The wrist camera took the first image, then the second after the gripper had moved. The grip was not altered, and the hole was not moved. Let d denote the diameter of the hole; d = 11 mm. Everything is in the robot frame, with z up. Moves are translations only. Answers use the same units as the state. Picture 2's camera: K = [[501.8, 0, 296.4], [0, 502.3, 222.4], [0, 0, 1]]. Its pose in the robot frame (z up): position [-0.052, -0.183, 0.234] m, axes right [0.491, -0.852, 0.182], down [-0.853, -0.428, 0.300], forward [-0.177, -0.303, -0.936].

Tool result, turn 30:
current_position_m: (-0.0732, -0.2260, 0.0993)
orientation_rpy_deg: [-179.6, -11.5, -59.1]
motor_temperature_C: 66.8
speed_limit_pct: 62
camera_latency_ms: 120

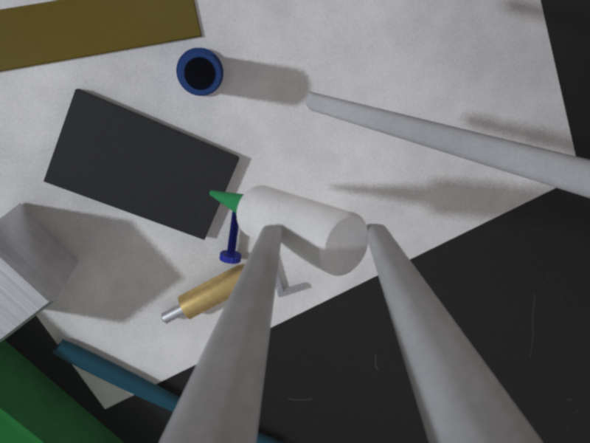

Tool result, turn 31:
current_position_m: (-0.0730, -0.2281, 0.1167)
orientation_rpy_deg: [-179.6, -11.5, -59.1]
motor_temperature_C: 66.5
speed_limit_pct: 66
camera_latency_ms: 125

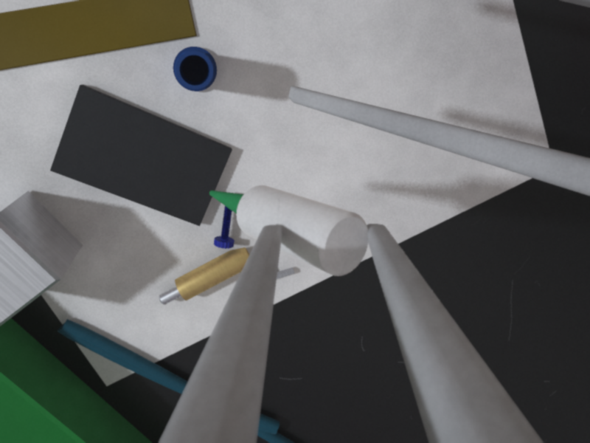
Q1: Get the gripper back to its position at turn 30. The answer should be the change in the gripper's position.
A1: (-0.0002, 0.0021, -0.0174)
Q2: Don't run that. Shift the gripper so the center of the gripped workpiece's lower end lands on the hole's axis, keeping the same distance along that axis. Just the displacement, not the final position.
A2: (0.0327, 0.0230, 0.0000)
